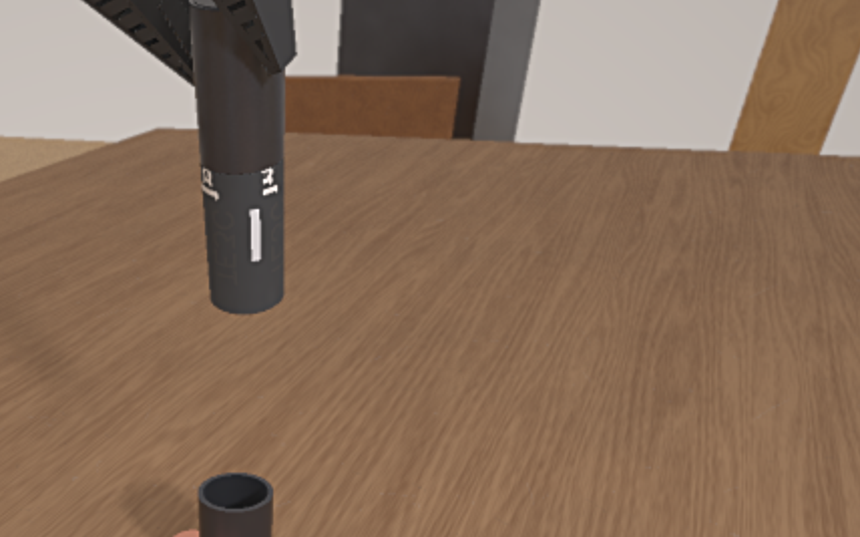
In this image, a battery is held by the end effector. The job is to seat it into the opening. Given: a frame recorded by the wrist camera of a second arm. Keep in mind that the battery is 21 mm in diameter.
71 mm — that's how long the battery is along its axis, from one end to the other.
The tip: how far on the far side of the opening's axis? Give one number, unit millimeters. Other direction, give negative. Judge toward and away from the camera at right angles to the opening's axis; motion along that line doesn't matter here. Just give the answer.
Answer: 2
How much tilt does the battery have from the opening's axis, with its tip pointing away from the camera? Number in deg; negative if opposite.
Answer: 10.9
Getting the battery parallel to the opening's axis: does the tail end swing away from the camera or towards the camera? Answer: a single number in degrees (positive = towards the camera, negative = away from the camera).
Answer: -10.9
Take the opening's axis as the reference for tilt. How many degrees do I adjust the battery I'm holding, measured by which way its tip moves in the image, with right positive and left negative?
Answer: -2.3°
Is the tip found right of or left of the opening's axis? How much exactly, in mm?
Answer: right, 4 mm
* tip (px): [247, 295]
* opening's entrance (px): [235, 491]
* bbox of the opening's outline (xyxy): [202, 474, 268, 509]
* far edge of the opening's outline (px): [235, 474]
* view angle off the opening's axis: 59.0 degrees
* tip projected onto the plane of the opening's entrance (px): [246, 488]
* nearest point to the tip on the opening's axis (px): [234, 298]
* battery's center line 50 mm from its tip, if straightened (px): [248, 87]
